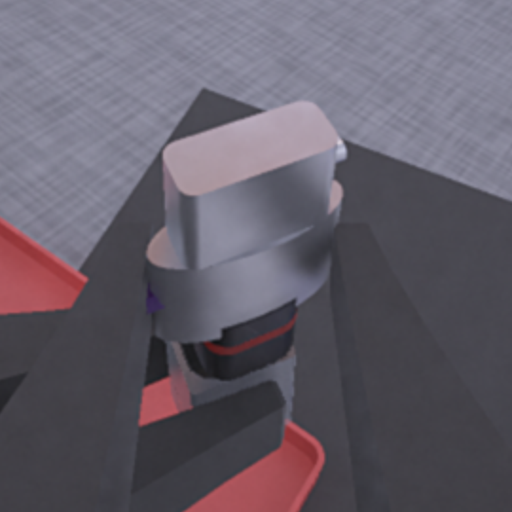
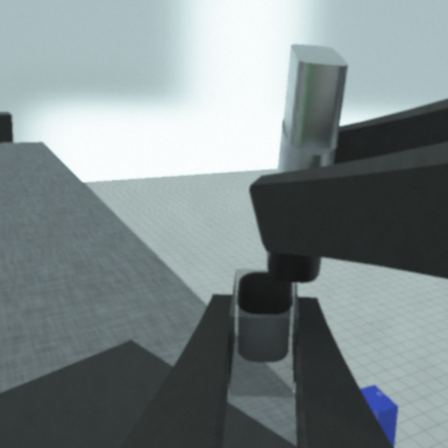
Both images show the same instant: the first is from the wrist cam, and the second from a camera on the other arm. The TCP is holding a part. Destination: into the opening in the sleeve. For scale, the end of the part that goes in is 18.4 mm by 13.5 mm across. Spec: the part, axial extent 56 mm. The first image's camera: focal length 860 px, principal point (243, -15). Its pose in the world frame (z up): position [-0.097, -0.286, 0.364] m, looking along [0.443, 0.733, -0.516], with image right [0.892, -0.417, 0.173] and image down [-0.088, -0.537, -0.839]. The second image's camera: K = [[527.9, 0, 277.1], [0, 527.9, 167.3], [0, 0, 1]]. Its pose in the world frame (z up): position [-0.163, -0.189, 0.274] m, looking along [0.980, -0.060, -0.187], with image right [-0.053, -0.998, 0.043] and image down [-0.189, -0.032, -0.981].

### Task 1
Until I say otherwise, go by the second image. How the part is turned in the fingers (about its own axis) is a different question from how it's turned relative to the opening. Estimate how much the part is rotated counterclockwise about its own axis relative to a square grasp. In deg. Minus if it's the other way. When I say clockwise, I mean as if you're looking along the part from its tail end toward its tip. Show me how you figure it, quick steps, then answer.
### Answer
Across its tip, its midline runs from (267, 262) to (315, 265)
Square in the fingers, that would run from (269, 257) to (314, 270)
So it's rolled about 25° counterclockwise
=> 25

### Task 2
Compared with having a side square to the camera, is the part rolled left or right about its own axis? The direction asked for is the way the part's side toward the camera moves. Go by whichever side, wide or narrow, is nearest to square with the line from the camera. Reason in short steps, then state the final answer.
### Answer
Across its tip, its midline runs from (267, 262) to (315, 265)
Square to the camera, that would run from (267, 261) to (315, 267)
So it's rolled about 8° right
=> Right

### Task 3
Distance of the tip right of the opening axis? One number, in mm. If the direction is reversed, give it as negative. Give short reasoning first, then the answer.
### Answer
Tip at (291, 264), opening at (265, 291)
Gap along the axis ≈ 8.8 mm
Pushed straight in, it lands at (290, 292)
Its miss has a component of 25.0 px right
Scale that way ≈ 3.69 px/mm
Offset = 25.0 / 3.69 = 6.8 mm
=> 6.8

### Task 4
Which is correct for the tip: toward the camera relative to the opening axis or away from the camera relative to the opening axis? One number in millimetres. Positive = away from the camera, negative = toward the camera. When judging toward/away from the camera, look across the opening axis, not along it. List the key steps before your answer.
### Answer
The second image: tip at (291, 264), opening at (265, 291)
The first image: tip at (242, 340), opening at (229, 337)
Let g be the gap along the axis, d the offset away from the second image's camera, and s the offset to the right in the second image
s ≈ 6.8 mm
In the second image it looks 7.4 mm out along the axis: 0.82 g + 0.57 d - 0.02 s = 7.4
In the first image it looks 2.6 mm across the axis (right is positive): 0.95 d + 0.32 s = 2.6
Solving: g = 8.9 mm, d = 0.4 mm
=> 0.4

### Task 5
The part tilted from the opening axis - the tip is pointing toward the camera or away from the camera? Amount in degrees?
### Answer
0°

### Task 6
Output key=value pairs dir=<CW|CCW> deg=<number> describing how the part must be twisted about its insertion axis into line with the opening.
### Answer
dir=CW deg=3

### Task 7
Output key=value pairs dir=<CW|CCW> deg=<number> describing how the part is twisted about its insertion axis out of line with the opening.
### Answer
dir=CCW deg=3

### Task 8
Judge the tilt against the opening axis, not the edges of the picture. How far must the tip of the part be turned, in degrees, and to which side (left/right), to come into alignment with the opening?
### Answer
3 degrees, right

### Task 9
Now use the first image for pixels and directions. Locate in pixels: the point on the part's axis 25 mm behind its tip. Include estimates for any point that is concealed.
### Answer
(246, 263)

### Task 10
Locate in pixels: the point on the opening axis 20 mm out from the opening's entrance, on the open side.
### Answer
(228, 276)

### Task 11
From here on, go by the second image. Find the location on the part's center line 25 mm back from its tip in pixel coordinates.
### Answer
(302, 177)

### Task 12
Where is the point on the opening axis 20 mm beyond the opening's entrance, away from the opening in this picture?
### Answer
(267, 226)

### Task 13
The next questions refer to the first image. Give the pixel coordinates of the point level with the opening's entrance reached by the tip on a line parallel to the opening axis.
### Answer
(242, 366)

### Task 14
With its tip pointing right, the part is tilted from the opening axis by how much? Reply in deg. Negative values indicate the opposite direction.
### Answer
-1

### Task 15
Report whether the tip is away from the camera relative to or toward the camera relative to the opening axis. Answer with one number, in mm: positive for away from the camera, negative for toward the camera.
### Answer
-6.2

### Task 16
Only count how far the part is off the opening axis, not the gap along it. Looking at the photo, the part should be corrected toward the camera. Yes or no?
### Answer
No
